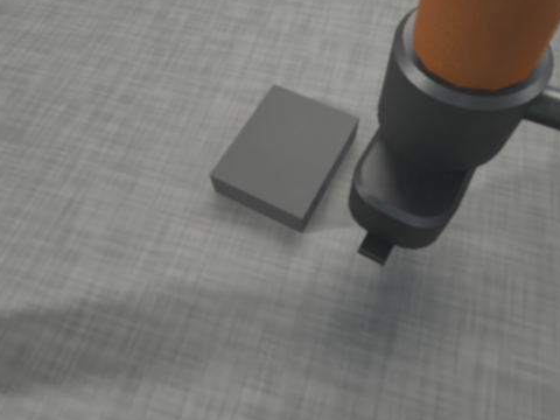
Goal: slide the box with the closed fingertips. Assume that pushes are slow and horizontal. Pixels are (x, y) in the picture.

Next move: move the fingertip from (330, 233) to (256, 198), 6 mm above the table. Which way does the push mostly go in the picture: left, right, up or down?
left

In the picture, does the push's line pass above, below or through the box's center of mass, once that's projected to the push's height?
Below it

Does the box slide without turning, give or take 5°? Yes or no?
No
